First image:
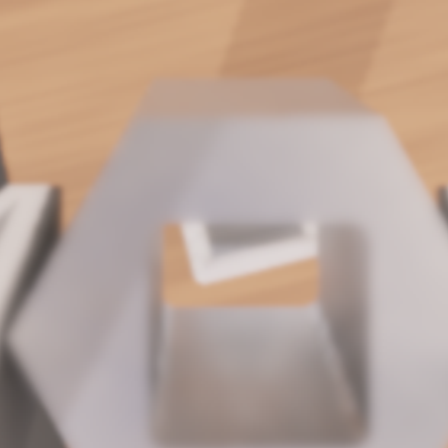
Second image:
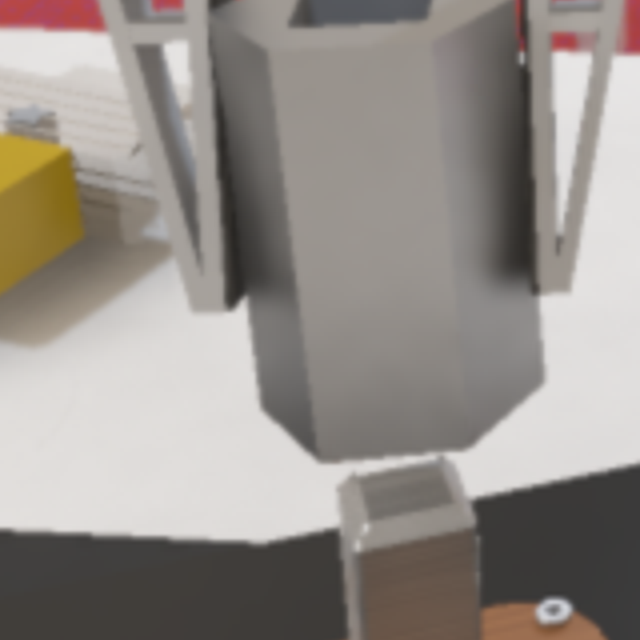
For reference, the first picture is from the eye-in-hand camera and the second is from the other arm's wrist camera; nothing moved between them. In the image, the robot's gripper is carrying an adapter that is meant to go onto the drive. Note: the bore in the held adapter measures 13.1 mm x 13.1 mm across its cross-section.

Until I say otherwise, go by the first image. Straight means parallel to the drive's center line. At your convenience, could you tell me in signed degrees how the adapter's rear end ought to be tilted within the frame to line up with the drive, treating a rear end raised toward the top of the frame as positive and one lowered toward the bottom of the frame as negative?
+5°

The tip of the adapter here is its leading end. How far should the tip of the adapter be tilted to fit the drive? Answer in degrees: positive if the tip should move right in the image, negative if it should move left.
+2°

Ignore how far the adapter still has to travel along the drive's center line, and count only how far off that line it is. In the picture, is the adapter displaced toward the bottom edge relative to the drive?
Yes

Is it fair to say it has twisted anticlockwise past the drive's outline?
No

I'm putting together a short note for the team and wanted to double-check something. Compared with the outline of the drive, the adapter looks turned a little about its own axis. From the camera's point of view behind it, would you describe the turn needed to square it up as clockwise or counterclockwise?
Counterclockwise
